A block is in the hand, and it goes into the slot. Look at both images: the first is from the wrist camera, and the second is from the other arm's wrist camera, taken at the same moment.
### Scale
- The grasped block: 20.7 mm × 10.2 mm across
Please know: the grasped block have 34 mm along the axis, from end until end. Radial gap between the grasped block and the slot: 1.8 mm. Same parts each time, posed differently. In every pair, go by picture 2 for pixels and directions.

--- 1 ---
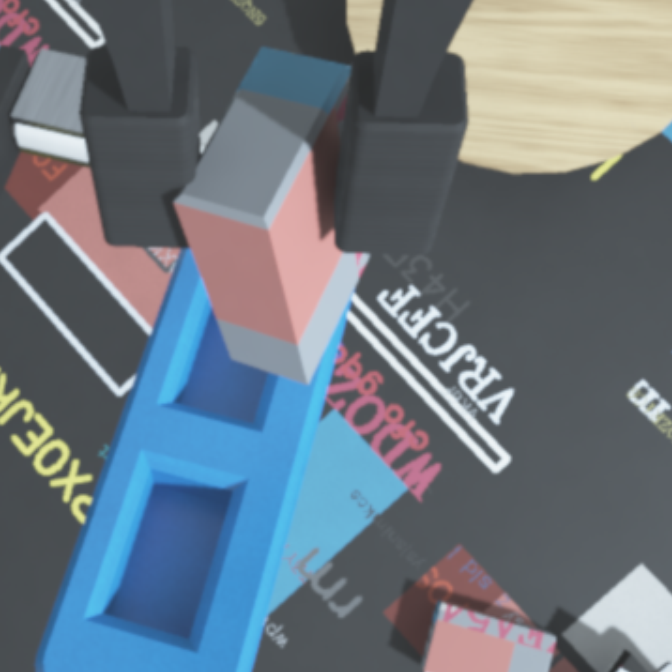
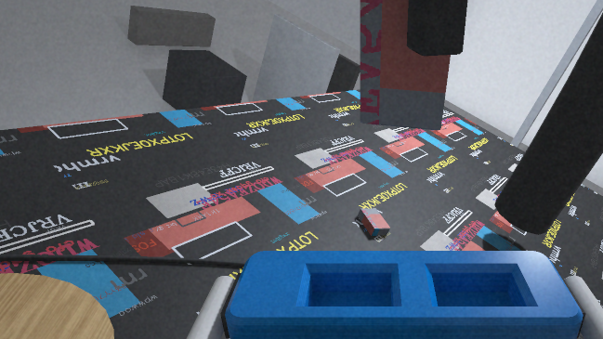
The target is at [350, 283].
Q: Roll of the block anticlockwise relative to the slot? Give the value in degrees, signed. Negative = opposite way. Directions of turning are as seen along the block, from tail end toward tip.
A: -9

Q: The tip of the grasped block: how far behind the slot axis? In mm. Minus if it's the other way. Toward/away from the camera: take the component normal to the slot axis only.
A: 14

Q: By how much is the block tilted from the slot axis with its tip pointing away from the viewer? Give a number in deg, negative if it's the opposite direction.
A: 10

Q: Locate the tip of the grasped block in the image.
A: [402, 118]

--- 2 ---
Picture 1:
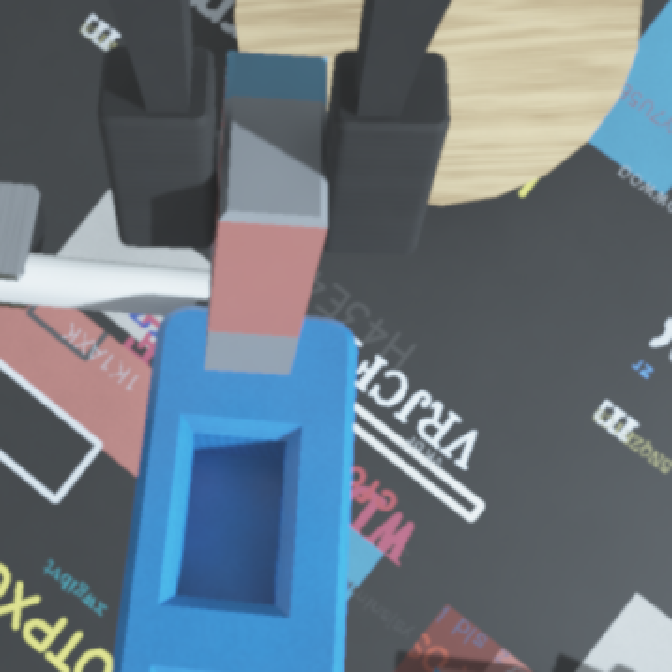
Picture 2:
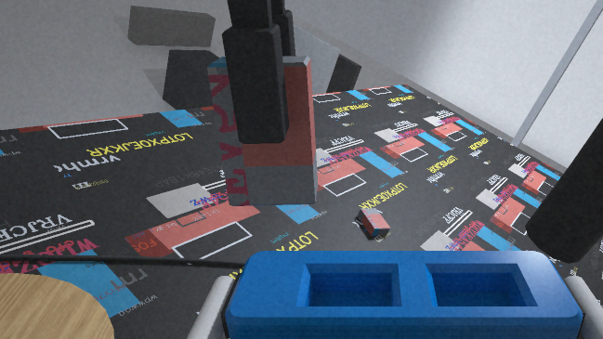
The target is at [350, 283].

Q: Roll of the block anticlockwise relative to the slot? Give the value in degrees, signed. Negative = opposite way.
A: 3

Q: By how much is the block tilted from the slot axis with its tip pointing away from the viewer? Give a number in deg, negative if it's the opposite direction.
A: -2

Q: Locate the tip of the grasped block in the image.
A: [276, 196]

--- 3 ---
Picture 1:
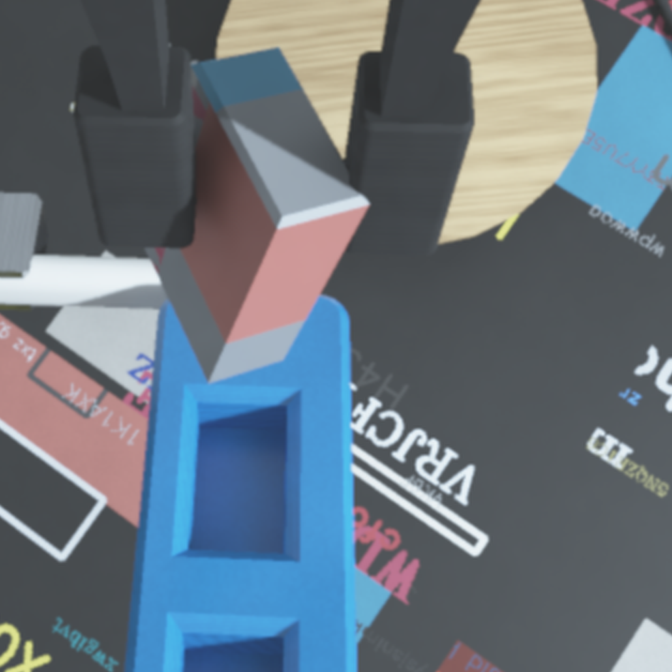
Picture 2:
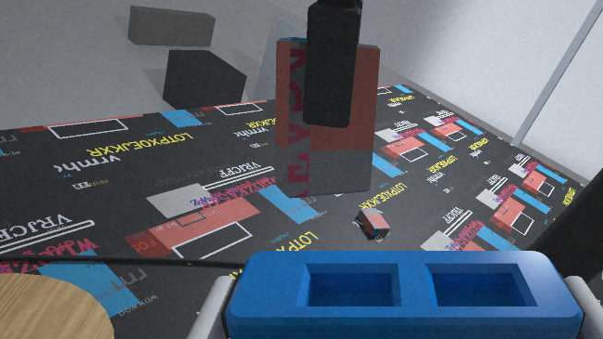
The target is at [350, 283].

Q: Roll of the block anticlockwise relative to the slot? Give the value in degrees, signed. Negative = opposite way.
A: 27

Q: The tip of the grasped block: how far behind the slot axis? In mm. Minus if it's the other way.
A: -3

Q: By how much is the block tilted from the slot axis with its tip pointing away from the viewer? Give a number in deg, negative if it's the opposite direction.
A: -12

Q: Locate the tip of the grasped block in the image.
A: [322, 189]

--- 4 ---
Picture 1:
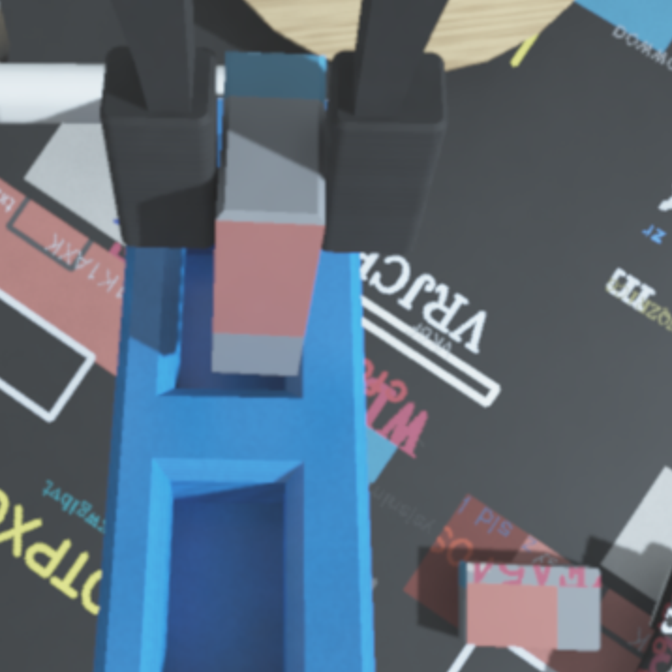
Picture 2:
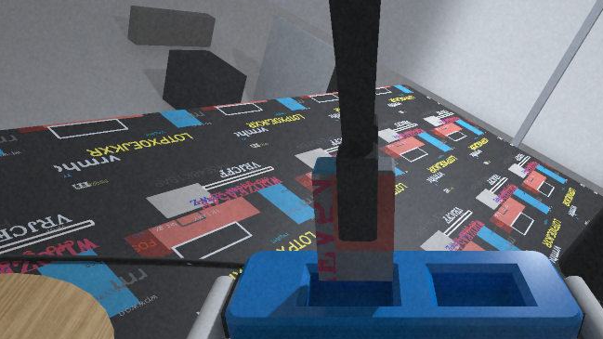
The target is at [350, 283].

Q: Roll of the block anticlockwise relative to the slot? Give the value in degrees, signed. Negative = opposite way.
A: -1

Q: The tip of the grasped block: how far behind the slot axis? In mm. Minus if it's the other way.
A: 3

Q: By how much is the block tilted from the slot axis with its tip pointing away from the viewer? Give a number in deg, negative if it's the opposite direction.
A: -2

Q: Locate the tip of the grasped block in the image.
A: [356, 271]

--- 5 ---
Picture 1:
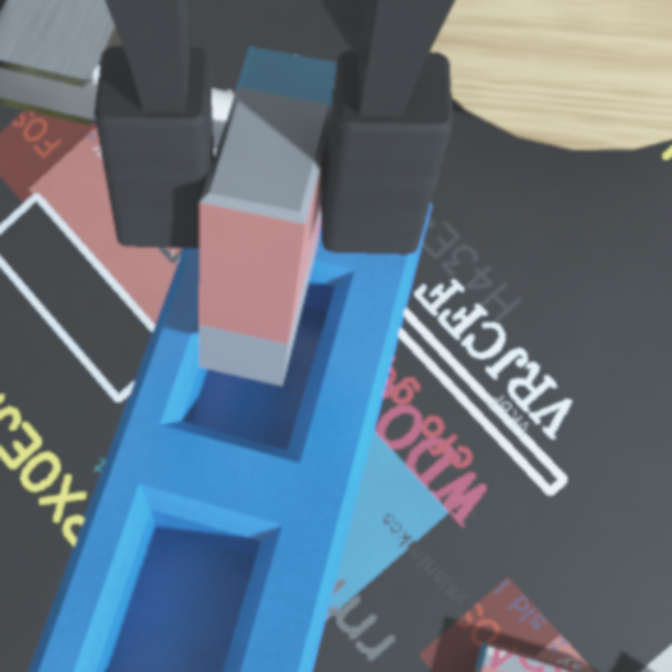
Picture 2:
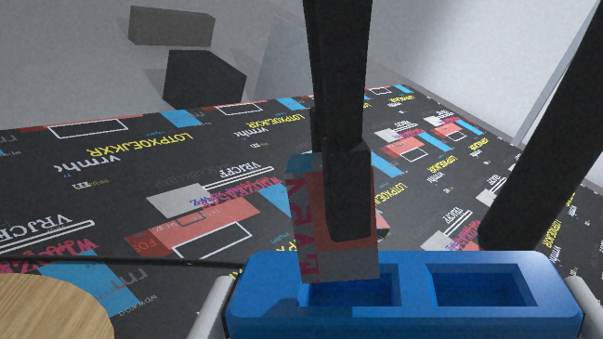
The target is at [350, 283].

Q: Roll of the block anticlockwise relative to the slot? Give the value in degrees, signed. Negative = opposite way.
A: 3

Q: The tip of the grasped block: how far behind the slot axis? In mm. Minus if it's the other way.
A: -1

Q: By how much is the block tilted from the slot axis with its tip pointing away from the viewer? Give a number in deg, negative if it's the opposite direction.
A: -1

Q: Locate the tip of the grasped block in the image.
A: [341, 270]

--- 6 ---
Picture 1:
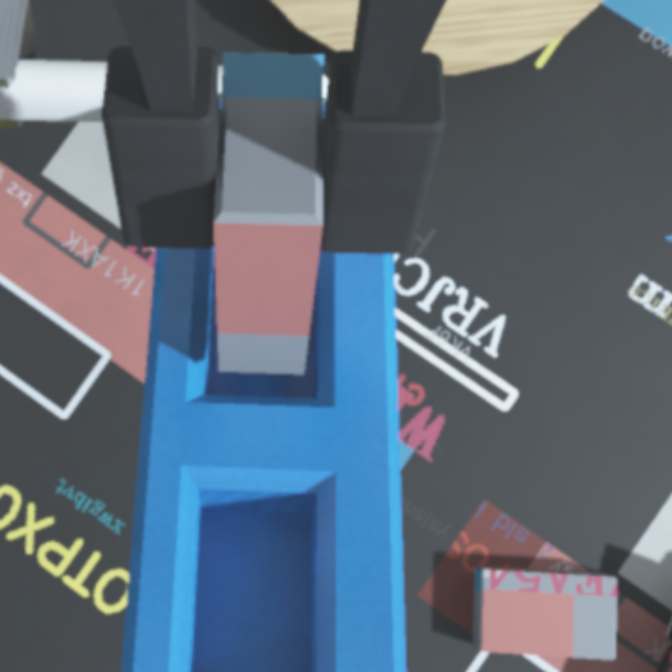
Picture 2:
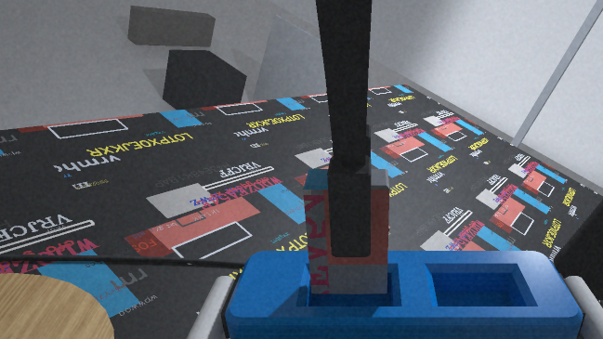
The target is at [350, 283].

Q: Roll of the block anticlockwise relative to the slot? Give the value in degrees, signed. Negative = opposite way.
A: 0

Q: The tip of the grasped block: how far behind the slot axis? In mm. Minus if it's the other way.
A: 0

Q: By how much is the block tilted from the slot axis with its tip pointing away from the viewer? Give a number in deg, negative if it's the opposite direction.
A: 0

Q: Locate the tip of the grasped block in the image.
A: [350, 282]
